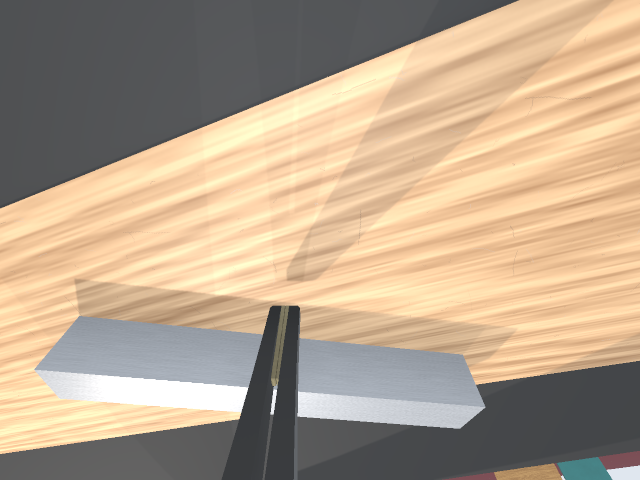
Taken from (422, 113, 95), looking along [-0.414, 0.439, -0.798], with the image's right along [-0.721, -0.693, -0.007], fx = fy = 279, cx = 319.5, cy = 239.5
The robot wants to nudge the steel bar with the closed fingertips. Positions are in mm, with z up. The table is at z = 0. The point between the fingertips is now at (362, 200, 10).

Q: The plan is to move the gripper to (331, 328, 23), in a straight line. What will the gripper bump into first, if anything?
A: The steel bar

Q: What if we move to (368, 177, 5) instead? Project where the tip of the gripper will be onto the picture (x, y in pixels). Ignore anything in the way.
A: (309, 267)
